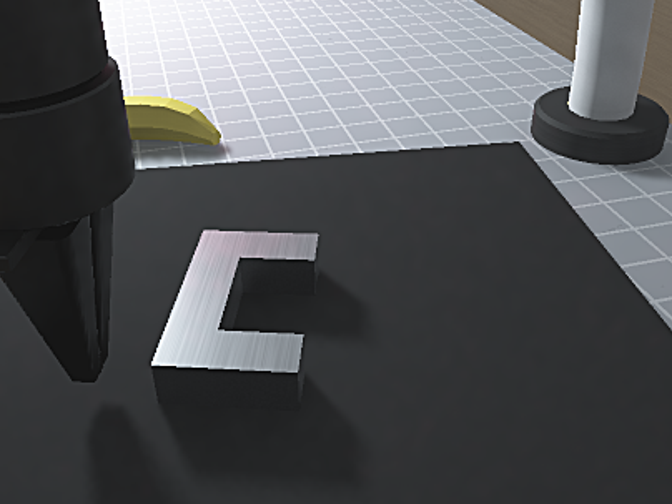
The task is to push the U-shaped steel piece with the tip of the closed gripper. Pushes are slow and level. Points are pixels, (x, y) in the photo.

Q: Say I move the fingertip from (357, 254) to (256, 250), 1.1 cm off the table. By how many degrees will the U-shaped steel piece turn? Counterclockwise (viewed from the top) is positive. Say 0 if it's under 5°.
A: 26
